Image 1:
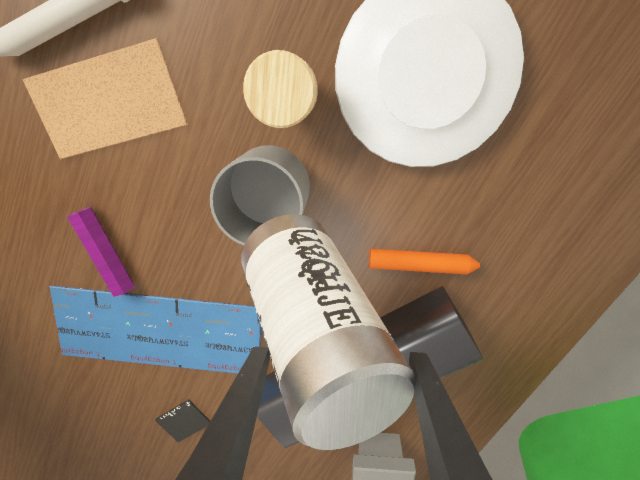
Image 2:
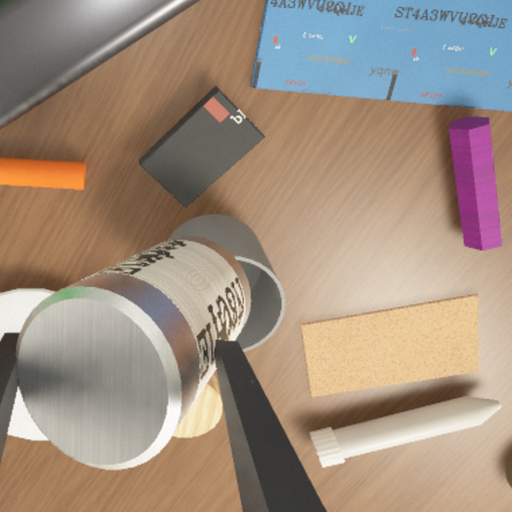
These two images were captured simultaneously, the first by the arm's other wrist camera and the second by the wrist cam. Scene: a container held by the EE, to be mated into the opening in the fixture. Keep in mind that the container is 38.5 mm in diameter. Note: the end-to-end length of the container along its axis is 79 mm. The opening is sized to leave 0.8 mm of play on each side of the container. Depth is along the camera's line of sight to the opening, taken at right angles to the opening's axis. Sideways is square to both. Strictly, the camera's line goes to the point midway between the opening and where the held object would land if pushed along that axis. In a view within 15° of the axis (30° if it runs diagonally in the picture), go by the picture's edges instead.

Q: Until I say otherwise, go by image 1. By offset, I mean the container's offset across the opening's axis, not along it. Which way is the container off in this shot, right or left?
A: It's off to the right.
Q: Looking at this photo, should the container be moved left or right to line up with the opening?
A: It should be moved left.
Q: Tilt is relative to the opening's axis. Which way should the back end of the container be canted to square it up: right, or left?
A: It should be canted left.
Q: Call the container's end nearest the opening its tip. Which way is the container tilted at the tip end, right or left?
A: Left
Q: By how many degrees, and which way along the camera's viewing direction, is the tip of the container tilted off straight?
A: 3° toward the camera
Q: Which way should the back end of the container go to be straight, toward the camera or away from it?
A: Toward the camera, by 3°.
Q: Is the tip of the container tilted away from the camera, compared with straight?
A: No
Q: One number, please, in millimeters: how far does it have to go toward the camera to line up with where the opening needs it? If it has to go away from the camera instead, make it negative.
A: +7 mm
